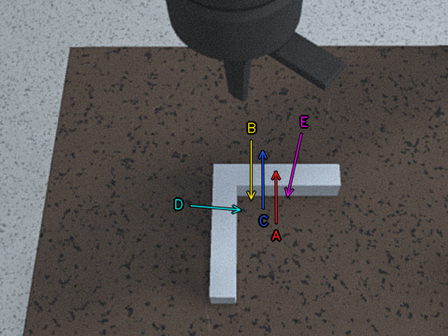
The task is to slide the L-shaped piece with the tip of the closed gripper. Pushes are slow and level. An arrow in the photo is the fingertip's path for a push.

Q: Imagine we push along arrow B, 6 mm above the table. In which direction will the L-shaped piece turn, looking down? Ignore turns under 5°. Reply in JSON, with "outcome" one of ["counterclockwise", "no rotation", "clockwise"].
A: {"outcome": "no rotation"}

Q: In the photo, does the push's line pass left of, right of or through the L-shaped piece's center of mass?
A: Through it

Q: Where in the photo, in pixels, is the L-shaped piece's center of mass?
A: [252, 208]

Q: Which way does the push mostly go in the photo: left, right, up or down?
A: down

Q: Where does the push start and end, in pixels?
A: From [251, 140] to [251, 198]
